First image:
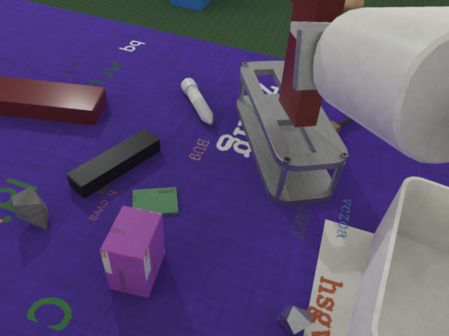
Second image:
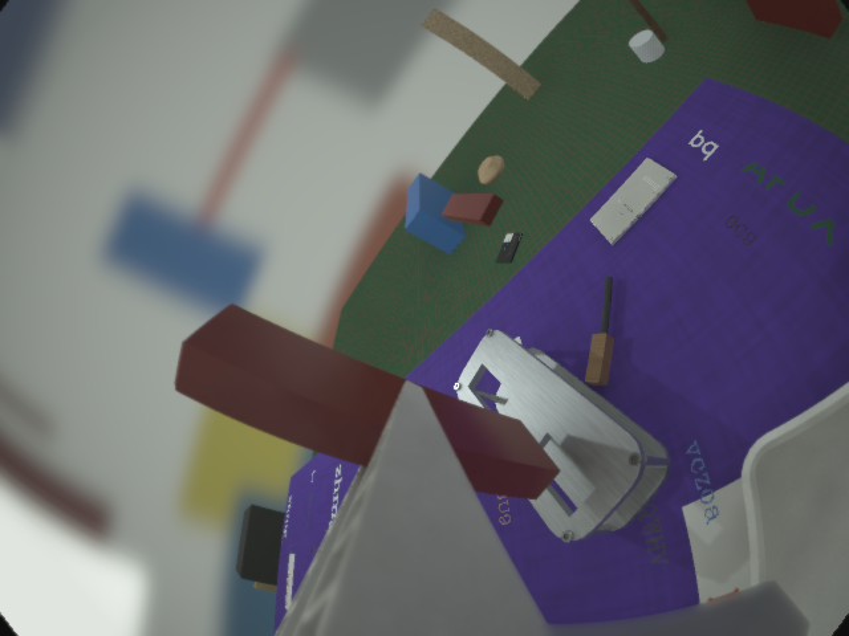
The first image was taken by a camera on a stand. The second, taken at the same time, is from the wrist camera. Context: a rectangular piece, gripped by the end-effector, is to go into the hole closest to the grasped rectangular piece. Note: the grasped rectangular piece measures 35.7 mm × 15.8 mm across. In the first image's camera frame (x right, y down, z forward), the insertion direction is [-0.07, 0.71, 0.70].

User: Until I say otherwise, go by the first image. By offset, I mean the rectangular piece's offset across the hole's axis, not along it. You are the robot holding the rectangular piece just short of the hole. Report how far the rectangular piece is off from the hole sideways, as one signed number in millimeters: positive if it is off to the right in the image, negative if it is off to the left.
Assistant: -3 mm
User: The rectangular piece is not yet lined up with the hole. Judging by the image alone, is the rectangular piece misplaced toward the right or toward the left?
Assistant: Toward the left
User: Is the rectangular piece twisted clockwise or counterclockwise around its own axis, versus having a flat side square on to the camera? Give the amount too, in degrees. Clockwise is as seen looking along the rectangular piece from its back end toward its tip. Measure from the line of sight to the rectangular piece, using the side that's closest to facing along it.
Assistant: counterclockwise, 25.0°
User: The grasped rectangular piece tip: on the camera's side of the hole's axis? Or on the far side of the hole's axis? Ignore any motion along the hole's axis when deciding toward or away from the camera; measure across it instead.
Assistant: far side
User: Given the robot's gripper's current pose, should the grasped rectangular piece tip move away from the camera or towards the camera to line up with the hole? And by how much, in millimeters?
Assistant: towards, 7 mm
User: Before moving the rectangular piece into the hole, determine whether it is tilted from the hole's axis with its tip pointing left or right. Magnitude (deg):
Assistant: right, 2.5°
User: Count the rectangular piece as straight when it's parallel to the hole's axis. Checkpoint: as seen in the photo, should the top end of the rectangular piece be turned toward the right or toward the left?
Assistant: right
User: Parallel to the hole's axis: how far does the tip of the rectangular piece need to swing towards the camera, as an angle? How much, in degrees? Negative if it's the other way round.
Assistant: -4.7
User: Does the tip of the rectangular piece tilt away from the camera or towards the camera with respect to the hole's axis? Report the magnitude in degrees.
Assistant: towards, 4.7°
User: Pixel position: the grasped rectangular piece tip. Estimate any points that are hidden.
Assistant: [296, 114]
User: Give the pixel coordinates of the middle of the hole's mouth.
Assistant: [295, 135]
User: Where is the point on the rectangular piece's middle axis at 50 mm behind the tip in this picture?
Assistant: [309, 46]
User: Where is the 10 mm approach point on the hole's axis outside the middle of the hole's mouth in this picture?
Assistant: [298, 124]
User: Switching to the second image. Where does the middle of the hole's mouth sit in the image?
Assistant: [558, 473]
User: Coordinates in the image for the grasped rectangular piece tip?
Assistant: [530, 458]
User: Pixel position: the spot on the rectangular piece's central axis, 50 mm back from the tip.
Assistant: [428, 431]
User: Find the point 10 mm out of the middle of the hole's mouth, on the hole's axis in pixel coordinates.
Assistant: [544, 471]
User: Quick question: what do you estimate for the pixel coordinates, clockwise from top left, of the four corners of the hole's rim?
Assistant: [547, 432], [597, 486], [569, 517], [525, 461]
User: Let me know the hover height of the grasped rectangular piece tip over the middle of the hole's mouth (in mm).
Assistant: 13 mm
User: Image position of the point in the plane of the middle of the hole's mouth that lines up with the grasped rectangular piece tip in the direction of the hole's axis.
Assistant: [548, 460]
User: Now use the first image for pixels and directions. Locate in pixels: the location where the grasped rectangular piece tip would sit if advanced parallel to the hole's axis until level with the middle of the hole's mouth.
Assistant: [292, 128]
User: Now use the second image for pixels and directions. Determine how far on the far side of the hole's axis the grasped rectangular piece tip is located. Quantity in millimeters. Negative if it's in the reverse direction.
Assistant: 6
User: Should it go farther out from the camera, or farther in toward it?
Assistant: Farther in toward the camera, 6 mm.
